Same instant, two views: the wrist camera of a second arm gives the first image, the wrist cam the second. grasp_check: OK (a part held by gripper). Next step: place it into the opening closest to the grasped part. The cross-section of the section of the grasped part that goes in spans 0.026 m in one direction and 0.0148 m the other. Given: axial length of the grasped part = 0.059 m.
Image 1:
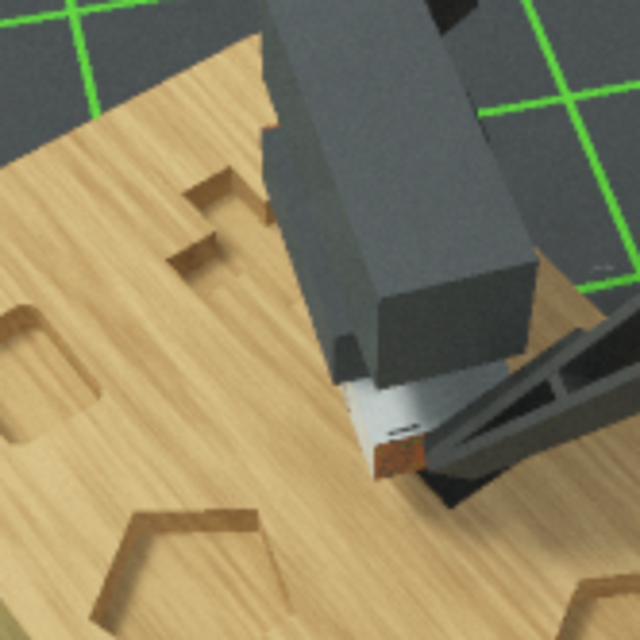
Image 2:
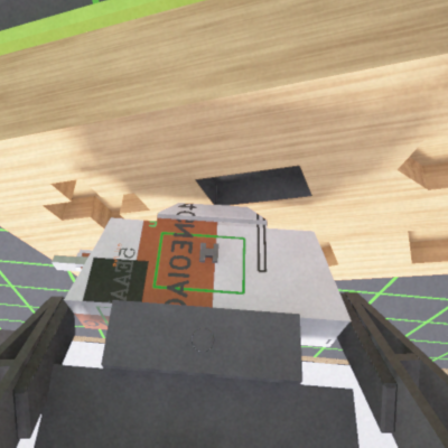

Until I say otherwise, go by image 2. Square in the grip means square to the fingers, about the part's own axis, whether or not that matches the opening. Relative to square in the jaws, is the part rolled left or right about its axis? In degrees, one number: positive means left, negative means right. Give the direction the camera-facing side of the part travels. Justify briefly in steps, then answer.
Across its tip, its midline runs from (178, 211) to (247, 216)
Square in the fingers, that would run from (178, 211) to (247, 216)
So it's rolled about 0°
Answer: 0
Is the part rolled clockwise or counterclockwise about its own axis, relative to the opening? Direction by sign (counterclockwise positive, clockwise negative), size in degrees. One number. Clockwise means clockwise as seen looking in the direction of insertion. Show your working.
Across its tip, its midline runs from (178, 211) to (247, 216)
Matched to the opening, that would run from (181, 217) to (245, 210)
So it's rolled about 21° clockwise
Answer: -21
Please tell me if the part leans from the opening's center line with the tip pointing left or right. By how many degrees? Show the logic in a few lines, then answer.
Tip at (212, 213)
30 mm back along its center line: (204, 340)
If it were straight, that would be at (204, 340)
The difference has a component of 0.0 px right
At about 4.64 px/mm, that's 0.0 / 4.64 = 0.0 mm
Its tail end leans asin(0.0 / 30) = 0° that way
Answer: 0°
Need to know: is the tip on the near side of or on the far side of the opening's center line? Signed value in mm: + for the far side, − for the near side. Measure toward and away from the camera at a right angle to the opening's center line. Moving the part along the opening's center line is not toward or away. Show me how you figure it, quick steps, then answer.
Image 2: tip at (212, 213), opening at (254, 187)
Image 1: tip at (382, 363), opening at (434, 425)
Let g be the gap along the axis, d the offset away from image 2's camera, and s the offset to the right in image 2
s ≈ -10.1 mm
In image 2 it looks 6.8 mm out along the axis: 0.87 g + 0.5 d + 0.02 s = 6.8
In image 1 it looks -8.7 mm across the axis (right is positive): -0.92 d + 0.39 s = -8.7
Solving: g = 5.1 mm, d = 5.2 mm
Answer: 5.2
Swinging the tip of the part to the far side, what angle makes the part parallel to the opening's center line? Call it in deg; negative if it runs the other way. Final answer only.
0
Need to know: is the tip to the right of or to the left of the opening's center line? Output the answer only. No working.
left
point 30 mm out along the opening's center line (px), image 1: (442, 313)
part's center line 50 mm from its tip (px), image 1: (389, 155)
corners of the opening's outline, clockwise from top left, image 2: (194, 179), (299, 165), (312, 196), (215, 207)
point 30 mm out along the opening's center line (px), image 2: (253, 312)
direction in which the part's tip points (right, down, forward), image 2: [0.07, -0.79, 0.61]
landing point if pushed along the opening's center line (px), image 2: (214, 196)
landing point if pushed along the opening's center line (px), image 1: (381, 381)
